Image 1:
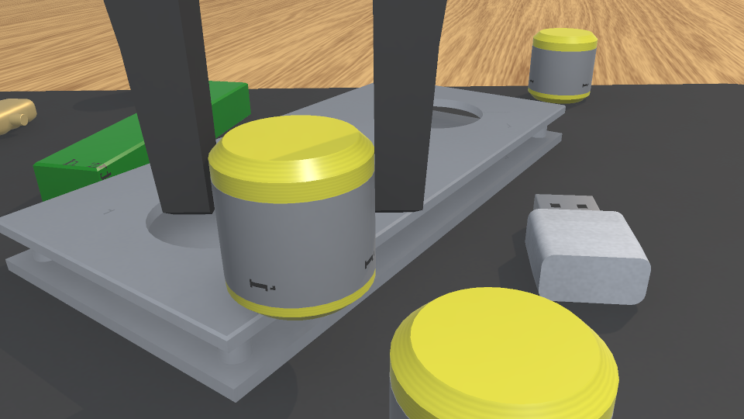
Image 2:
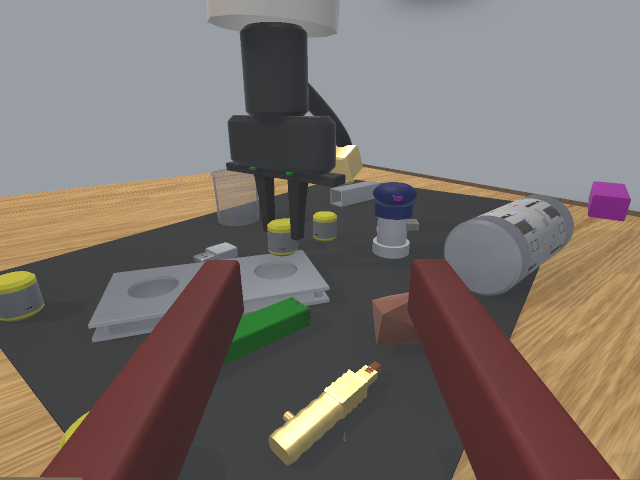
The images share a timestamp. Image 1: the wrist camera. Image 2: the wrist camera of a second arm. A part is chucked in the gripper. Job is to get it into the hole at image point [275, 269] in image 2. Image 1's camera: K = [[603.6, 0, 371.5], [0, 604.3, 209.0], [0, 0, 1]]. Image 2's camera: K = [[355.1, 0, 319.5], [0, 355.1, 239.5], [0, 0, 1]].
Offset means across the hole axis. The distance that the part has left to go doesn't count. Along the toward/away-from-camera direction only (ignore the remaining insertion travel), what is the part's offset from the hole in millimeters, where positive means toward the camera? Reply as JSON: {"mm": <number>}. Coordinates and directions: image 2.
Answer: {"mm": -30.5}
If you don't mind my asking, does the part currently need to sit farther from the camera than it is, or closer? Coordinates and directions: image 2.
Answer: closer
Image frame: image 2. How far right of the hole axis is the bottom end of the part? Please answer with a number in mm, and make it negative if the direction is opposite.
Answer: 5.8
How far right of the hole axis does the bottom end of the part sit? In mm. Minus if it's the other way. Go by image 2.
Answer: 5.8
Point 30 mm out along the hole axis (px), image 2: (273, 227)
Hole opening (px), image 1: (226, 210)
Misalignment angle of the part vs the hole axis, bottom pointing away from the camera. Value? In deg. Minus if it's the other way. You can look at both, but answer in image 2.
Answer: -0.5
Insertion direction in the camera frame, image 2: [0.00, 0.93, 0.36]
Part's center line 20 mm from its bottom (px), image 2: (282, 226)
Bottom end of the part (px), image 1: (302, 284)
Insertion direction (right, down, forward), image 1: [0.01, 0.90, 0.43]
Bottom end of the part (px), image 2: (283, 251)
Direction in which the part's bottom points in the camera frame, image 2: [0.00, 0.94, 0.35]
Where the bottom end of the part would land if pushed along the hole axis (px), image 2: (283, 252)
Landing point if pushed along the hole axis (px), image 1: (302, 285)
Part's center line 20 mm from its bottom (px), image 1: (293, 158)
